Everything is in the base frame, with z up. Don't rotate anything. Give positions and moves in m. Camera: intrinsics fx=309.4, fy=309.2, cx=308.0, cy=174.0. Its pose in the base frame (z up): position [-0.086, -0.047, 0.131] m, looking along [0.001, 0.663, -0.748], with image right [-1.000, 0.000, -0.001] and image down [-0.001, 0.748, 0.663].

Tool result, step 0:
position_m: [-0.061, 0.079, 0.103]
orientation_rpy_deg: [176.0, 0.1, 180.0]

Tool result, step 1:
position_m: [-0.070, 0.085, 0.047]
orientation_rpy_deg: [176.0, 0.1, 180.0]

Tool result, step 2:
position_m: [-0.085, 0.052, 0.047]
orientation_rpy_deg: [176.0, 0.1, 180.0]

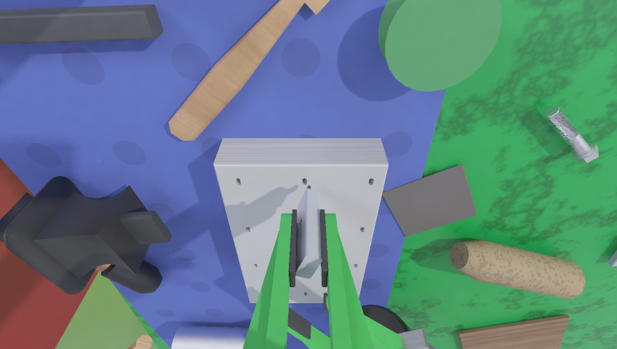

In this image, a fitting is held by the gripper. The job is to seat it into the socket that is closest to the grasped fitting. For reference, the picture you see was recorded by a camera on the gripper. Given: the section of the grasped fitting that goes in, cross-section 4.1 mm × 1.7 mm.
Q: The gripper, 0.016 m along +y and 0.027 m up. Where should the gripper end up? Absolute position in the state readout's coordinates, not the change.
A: [-0.085, 0.068, 0.074]

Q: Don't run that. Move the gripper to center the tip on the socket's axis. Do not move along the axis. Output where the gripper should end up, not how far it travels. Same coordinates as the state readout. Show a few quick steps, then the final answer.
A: Now at [-0.085, 0.052, 0.047]
Move by [0.002, 0.001, 0.000]
x: -0.085 + 0.002 = -0.083
y: 0.052 + 0.001 = 0.053
z: 0.047 + 0.000 = 0.047
Answer: [-0.083, 0.053, 0.047]
